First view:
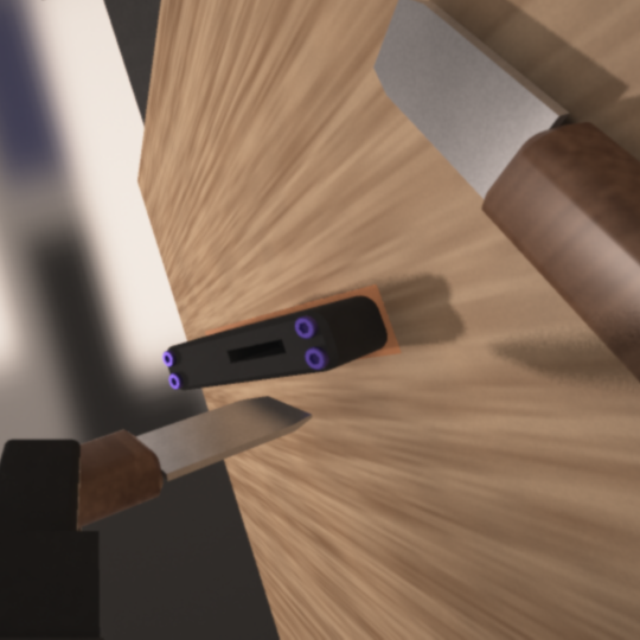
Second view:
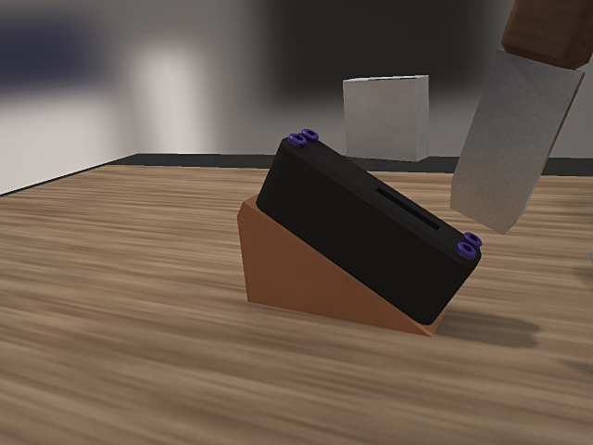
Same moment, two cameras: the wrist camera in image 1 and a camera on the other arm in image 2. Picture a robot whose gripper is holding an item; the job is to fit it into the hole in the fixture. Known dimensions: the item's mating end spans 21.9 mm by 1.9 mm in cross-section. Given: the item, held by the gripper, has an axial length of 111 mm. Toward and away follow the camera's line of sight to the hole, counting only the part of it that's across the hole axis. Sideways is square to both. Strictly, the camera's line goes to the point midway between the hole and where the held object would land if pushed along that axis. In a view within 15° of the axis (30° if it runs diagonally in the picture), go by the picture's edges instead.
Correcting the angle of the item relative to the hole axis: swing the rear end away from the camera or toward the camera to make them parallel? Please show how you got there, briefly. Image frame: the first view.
Tip at [288, 406]
50 mm back along its center line: [129, 465]
If it were straight, that would be at [151, 467]
The difference has a component of 24.2 px away from the camera
At about 2.16 px/mm, that's 24.2 / 2.16 = 11.2 mm
Its rear end leans asin(11.2 / 50) = 13° that way, so its tip points toward the camera
So: toward
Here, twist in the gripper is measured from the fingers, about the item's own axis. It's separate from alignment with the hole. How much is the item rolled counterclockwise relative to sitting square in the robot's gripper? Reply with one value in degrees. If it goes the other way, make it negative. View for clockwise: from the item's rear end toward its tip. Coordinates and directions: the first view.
11
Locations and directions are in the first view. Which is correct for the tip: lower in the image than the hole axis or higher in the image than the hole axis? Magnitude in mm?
18.4 mm lower
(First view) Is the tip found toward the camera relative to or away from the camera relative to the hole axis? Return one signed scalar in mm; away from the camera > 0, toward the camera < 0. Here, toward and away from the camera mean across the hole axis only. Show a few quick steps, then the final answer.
The first view: tip at [288, 406], hole at [254, 352]
The second view: tip at [476, 220], hole at [407, 207]
Let g be the gap along the axis, d the offset away from the first view's camera, and s the offset downward in the first view
s ≈ 18.4 mm
In the first view it looks -3.2 mm out along the axis: 0.68 g + 0.73 d - 0.06 s = -3.2
In the second view it looks 6.8 mm out along the axis: 0.91 g - 0.03 d - 0.41 s = 6.8
Solving: g = 15.2 mm, d = -17.0 mm
So: -17.0
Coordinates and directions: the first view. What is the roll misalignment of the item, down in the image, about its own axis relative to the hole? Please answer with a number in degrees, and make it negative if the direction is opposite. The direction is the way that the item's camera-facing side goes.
17
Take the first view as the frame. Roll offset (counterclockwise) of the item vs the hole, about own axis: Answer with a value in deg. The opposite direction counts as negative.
-17
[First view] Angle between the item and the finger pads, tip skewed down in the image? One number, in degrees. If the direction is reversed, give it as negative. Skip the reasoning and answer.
-7
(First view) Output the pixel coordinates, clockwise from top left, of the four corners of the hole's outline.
[227, 351], [281, 339], [285, 353], [230, 363]
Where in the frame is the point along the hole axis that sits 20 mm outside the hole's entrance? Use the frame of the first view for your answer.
[212, 366]
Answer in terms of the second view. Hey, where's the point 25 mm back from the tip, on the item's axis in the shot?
[509, 138]
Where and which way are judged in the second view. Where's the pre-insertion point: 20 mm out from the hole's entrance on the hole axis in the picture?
[438, 158]
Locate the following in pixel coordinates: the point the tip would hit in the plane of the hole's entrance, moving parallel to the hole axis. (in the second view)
[448, 259]
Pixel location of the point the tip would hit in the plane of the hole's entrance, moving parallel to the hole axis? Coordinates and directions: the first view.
[321, 391]
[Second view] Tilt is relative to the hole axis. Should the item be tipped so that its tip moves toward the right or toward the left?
Its tip should move toward the left.
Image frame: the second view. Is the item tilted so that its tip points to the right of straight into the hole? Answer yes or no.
yes
